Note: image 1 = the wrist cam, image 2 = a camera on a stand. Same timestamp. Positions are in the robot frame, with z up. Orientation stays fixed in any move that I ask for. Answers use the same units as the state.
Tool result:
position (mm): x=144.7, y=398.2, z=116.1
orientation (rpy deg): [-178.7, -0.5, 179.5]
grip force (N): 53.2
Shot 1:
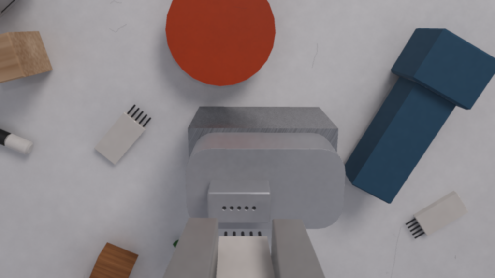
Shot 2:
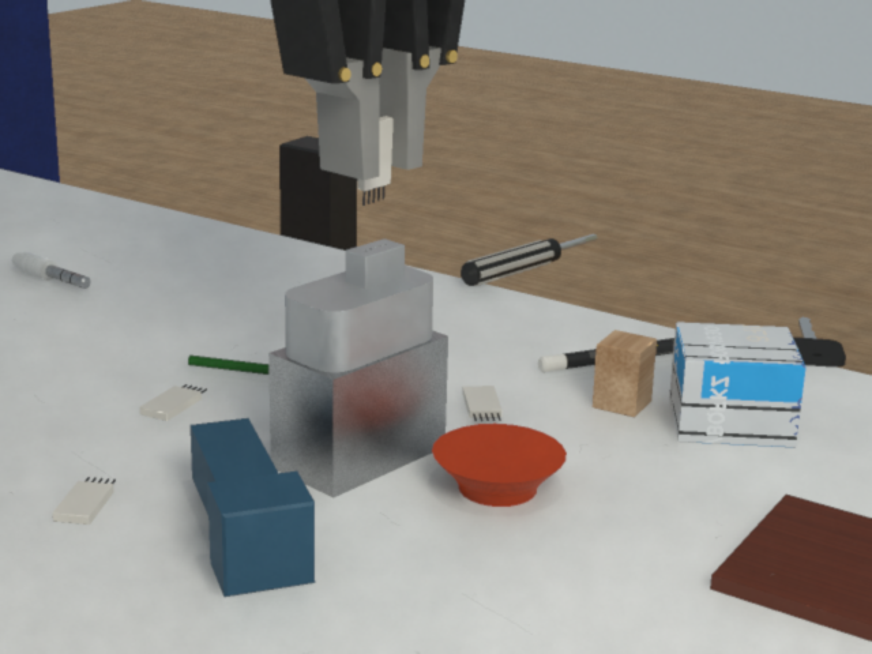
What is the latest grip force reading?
53.2 N
